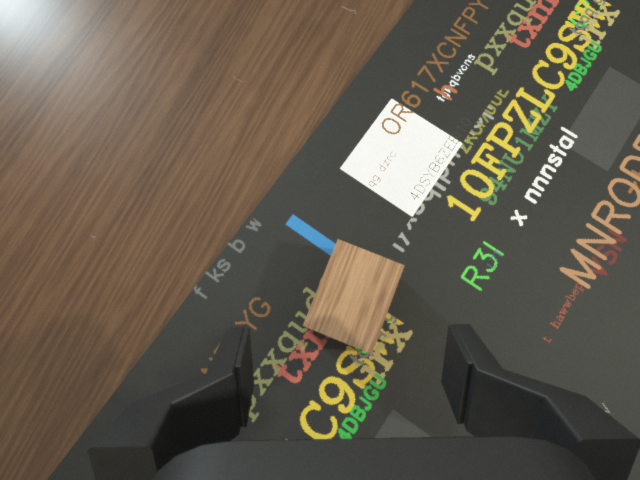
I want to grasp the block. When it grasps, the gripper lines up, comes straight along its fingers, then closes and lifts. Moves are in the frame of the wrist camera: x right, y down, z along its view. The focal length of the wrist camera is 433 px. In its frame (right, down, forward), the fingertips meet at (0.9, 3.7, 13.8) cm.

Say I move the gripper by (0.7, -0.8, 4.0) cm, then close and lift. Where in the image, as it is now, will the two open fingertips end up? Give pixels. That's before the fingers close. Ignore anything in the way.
(284, 310) and (433, 308)

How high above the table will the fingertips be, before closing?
1.2 cm

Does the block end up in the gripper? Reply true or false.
true

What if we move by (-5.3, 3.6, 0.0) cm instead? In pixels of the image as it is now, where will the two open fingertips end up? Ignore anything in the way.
(86, 469) and (279, 465)

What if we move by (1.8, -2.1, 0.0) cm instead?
(308, 289) and (500, 287)

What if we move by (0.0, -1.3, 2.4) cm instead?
(262, 302) and (425, 300)

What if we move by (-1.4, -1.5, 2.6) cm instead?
(224, 298) and (386, 296)
